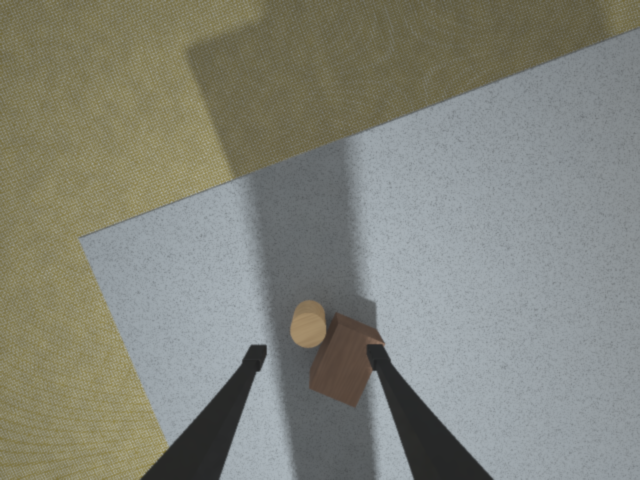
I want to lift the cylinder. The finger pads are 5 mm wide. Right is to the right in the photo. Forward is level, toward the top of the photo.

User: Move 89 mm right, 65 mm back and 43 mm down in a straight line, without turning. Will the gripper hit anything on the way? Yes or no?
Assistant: No
